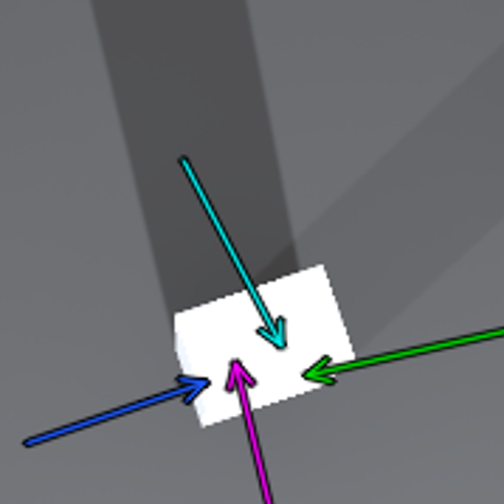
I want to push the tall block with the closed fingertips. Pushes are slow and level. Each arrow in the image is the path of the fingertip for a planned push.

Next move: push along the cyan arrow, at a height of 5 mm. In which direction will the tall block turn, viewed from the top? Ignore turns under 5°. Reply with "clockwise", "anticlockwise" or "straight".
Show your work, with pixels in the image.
The push goes from (183, 160) to (281, 345).
In the image, it goes mostly down.
The center of mass is at (256, 353). Projected to the push's height, it's at (250, 365).
The push's line passes right of the center of mass.
Pushing down, right of the center of mass, turns it clockwise.
Answer: clockwise
